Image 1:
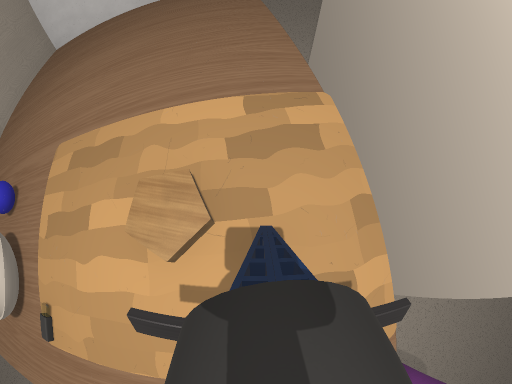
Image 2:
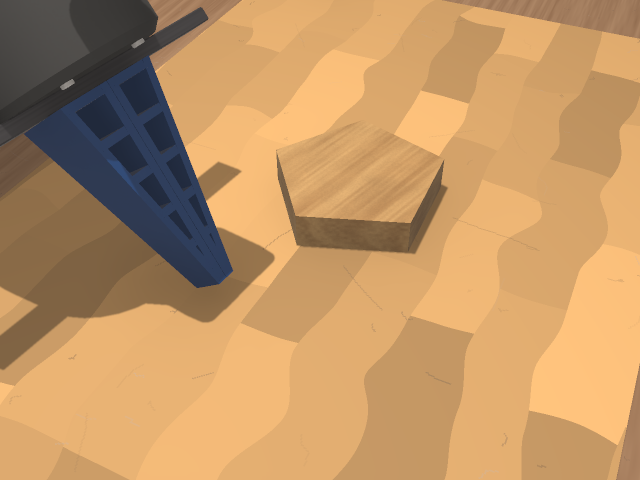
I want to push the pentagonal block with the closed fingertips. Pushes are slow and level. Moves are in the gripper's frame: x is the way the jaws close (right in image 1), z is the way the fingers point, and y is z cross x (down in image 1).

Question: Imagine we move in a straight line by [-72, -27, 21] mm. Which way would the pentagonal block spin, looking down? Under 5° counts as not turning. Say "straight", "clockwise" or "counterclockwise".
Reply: counterclockwise
